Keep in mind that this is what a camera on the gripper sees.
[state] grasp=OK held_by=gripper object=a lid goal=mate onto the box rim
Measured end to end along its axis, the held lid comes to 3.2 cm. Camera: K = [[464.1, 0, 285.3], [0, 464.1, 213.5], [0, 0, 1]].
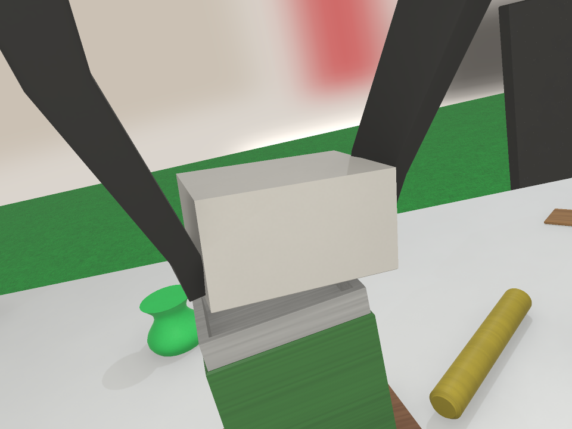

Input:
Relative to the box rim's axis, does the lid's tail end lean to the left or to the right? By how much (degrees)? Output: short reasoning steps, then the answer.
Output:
Bottom at [286, 265]
30 mm back along its center line: [278, 176]
If it were straight, that would be at [265, 179]
The difference has a component of 13.7 px to the right
At about 3.23 px/mm, that's 13.7 / 3.23 = 4.2 mm
Its tail end leans asin(4.2 / 30) = 8° that way, so its bottom points to the left
Final answer: Right, 8°

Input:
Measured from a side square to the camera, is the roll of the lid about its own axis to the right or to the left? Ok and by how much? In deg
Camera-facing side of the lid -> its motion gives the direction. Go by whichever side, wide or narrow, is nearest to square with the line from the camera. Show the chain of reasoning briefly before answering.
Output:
Across its bottom, its midline runs from [199, 284] to [365, 248]
Square to the camera, that would run from [199, 273] to [374, 256]
So it's rolled about 17° to the right
Final answer: Right, 17°

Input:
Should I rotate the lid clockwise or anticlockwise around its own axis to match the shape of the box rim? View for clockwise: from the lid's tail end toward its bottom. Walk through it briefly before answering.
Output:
Across its bottom, its midline runs from [199, 284] to [365, 248]
Matched to the box rim, that would run from [198, 281] to [368, 250]
So it's rolled about 5° anticlockwise
Final answer: Clockwise

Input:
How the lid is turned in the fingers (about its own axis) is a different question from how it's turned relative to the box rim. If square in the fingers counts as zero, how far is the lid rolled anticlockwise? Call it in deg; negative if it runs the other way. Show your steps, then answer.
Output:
Across its bottom, its midline runs from [199, 284] to [365, 248]
Square in the fingers, that would run from [202, 289] to [359, 244]
So it's rolled about 8° clockwise
Final answer: -8

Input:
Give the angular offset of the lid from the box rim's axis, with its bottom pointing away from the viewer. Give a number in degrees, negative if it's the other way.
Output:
-2

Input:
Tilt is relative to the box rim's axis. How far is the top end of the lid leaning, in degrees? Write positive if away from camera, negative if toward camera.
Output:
+2°

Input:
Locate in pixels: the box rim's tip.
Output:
[271, 289]

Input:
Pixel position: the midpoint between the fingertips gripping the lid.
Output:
[285, 233]

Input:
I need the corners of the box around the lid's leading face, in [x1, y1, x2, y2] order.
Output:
[190, 231, 398, 314]

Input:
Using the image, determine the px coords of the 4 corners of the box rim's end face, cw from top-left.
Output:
[190, 290], [325, 246], [365, 287], [198, 345]

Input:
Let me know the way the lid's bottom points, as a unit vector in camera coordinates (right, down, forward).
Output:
[0.09, 0.95, 0.28]

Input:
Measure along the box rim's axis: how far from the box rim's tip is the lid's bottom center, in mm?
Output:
6.7 mm

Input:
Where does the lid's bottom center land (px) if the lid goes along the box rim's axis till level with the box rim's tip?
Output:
[291, 282]

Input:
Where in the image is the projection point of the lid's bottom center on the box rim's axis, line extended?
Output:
[266, 271]

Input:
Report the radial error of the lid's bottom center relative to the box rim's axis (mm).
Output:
7.0 mm
